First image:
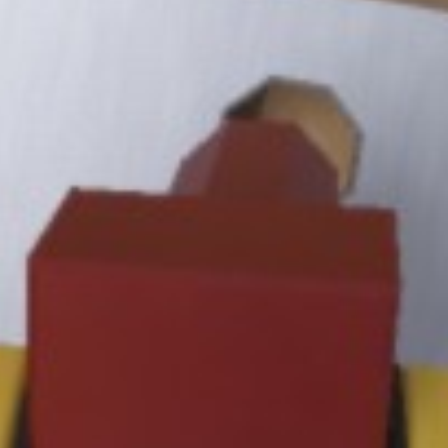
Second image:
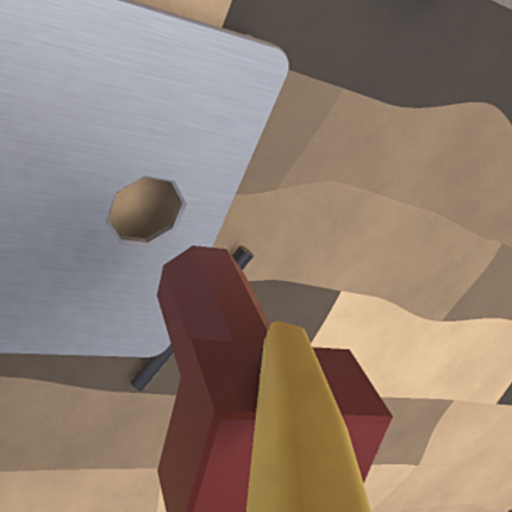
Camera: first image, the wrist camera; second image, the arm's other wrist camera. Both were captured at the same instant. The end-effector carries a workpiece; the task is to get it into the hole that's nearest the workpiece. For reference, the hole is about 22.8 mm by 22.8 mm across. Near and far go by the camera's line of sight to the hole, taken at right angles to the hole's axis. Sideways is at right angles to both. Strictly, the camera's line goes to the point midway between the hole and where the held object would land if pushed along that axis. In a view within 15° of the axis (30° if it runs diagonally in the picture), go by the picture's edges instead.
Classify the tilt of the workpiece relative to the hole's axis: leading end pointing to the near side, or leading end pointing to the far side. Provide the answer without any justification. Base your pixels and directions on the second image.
Far side
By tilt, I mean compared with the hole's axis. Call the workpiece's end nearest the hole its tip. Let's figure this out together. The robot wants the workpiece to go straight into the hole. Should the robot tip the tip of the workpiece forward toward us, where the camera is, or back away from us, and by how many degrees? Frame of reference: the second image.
Forward toward us, 11.1 degrees.
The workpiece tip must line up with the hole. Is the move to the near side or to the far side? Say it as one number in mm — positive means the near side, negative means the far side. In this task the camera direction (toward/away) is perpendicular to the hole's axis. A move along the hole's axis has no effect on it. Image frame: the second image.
-6.5
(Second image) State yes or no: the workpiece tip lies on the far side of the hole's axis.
No
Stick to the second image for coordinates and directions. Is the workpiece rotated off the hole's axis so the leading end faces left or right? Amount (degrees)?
5.5° right
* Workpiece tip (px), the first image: (258, 197)
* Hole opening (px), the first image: (288, 151)
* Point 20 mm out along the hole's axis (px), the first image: (295, 163)
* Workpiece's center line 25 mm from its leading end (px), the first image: (244, 260)
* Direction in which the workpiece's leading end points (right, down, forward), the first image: [0.14, -0.25, 0.96]
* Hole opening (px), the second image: (146, 212)
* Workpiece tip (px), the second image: (200, 283)
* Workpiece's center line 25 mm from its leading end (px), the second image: (222, 338)
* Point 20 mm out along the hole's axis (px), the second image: (168, 247)
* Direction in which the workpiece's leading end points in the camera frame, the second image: [-0.22, -0.51, 0.83]
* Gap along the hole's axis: 47.0 mm
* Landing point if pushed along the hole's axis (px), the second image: (144, 194)
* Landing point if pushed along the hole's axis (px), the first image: (249, 162)
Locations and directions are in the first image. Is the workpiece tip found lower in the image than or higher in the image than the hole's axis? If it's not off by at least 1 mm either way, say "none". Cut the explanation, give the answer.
Lower
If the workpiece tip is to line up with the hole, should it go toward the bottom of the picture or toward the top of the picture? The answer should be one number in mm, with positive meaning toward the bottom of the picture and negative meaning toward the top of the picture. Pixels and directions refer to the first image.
-1.9
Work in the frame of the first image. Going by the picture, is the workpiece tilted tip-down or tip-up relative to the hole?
tip-up
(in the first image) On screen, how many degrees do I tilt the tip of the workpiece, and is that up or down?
11.0°, down
